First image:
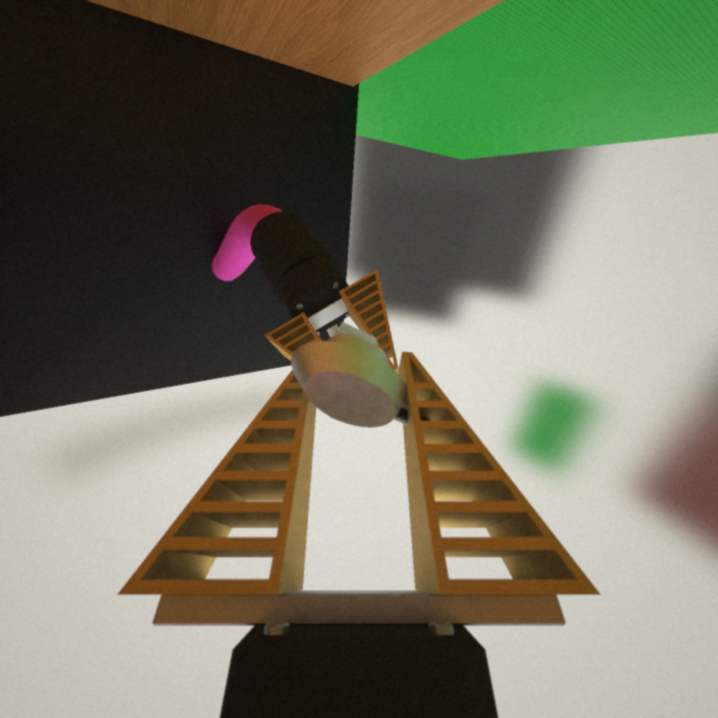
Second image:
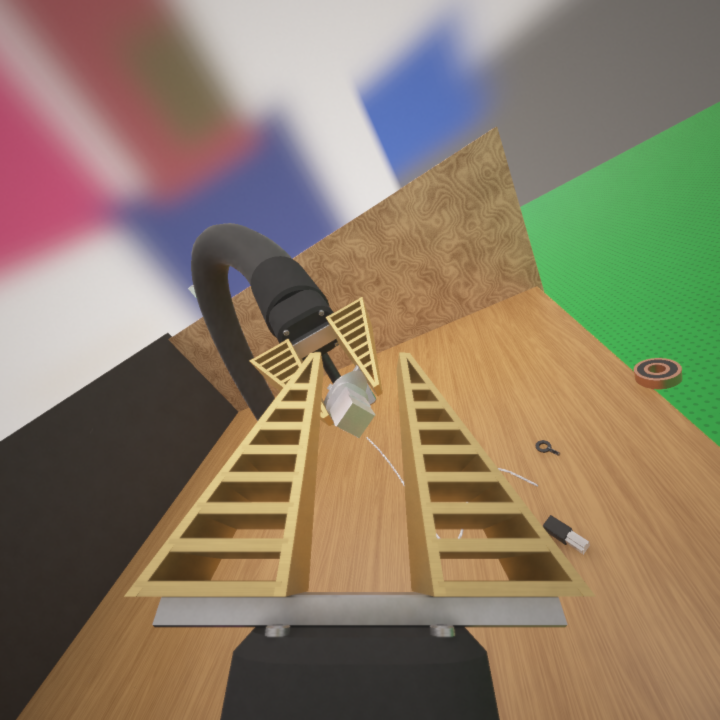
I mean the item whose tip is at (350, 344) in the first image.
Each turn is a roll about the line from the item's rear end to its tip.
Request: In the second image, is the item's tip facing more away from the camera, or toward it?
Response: toward
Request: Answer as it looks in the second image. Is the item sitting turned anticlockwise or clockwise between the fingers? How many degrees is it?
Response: anticlockwise, 27 deg
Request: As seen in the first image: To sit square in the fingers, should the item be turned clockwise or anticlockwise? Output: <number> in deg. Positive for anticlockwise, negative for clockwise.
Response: 27
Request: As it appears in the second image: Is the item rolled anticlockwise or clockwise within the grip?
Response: anticlockwise
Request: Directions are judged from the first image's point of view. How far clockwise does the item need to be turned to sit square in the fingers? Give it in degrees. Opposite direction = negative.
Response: -27
